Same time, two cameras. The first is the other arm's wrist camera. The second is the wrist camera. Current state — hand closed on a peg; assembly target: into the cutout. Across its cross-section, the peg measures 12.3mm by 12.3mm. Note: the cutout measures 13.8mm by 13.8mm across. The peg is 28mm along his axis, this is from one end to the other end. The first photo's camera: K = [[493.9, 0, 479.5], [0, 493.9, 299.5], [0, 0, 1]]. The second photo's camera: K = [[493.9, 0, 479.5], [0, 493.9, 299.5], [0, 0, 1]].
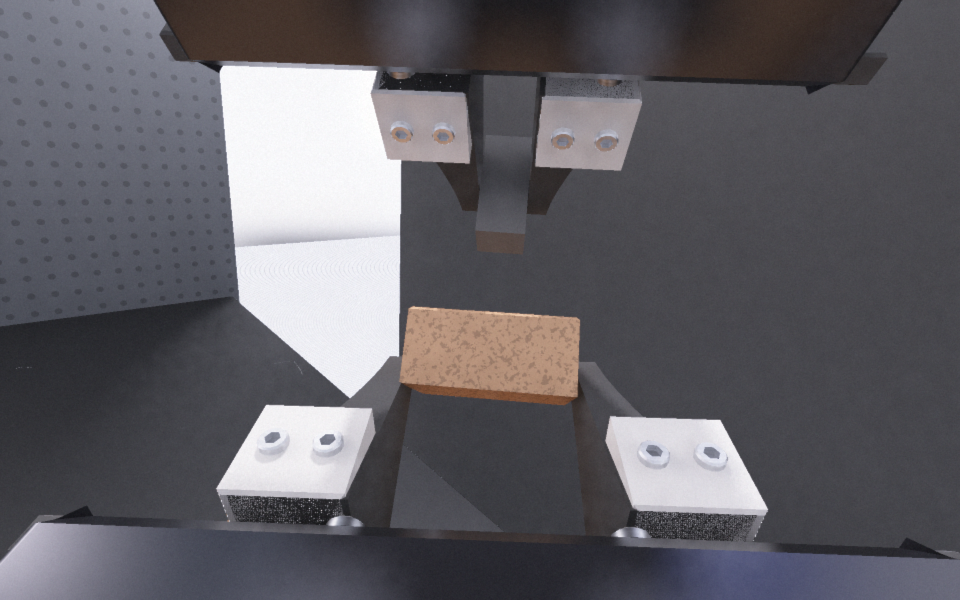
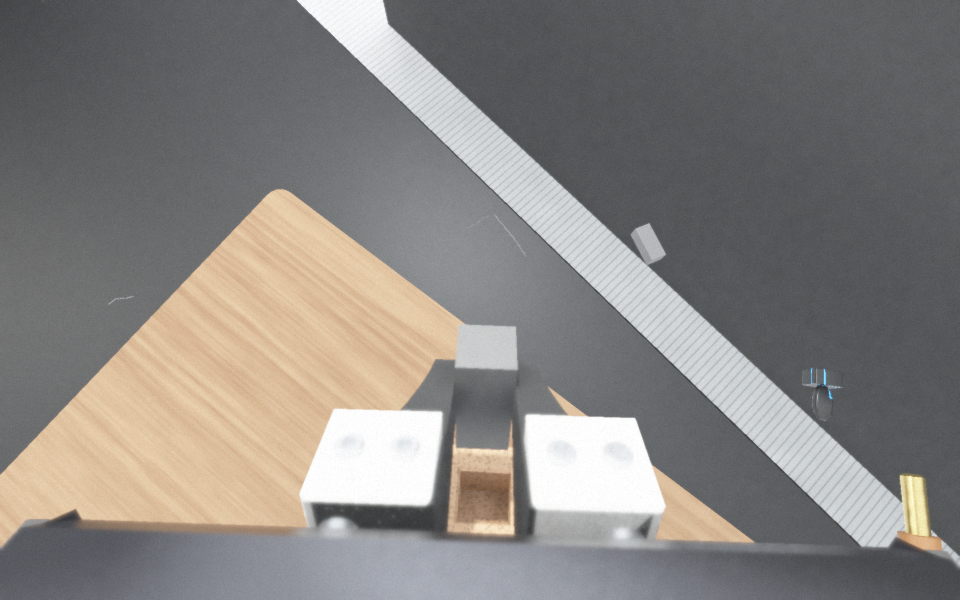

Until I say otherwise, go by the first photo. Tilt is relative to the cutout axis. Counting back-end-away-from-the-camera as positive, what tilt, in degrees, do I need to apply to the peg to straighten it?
-3 degrees

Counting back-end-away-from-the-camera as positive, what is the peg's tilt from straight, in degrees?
3 degrees

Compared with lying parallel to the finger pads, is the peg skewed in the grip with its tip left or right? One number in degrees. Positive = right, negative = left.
-1

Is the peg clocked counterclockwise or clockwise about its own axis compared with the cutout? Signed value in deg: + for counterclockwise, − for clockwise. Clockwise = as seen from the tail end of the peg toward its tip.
2

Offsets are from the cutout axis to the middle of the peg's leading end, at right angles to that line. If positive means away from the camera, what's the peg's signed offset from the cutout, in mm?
+6.6 mm

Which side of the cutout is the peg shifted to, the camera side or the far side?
The far side, 6.6 mm.

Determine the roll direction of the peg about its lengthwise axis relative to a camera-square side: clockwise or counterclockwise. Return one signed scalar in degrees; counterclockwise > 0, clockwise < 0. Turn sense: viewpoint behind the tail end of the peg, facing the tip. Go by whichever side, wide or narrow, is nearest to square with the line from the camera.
-2
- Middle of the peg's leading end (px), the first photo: (500, 242)
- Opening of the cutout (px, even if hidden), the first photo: (497, 324)
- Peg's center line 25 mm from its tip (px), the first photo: (507, 159)
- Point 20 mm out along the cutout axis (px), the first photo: (504, 243)
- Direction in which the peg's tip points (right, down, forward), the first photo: [-0.10, 0.94, -0.32]
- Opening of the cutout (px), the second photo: (484, 495)
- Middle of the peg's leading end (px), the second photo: (482, 427)
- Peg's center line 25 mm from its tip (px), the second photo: (486, 356)
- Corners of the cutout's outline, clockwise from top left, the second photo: (460, 469), (511, 472), (510, 523), (456, 520)
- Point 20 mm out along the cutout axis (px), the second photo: (486, 457)
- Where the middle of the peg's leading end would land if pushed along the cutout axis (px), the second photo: (480, 471)
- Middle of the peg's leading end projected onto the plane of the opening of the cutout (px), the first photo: (493, 329)
